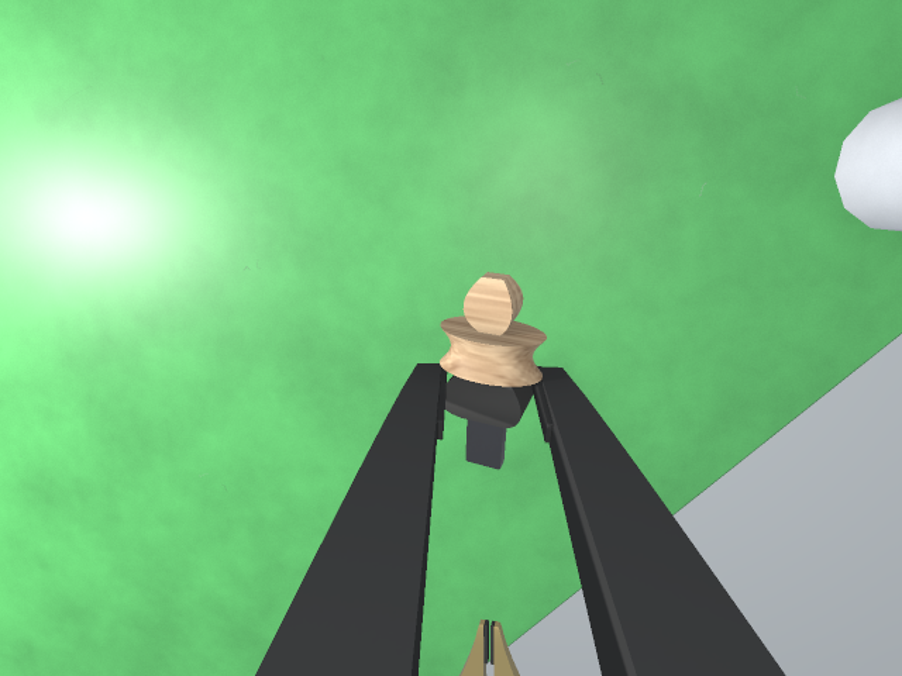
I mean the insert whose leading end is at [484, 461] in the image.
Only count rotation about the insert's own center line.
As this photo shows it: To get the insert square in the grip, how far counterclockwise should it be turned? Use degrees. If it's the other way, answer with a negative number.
21

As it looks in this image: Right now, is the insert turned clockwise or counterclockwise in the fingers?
clockwise

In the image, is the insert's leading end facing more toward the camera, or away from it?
away

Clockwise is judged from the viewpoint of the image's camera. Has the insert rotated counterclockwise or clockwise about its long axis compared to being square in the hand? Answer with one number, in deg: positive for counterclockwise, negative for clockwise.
-21

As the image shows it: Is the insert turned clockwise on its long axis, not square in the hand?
yes
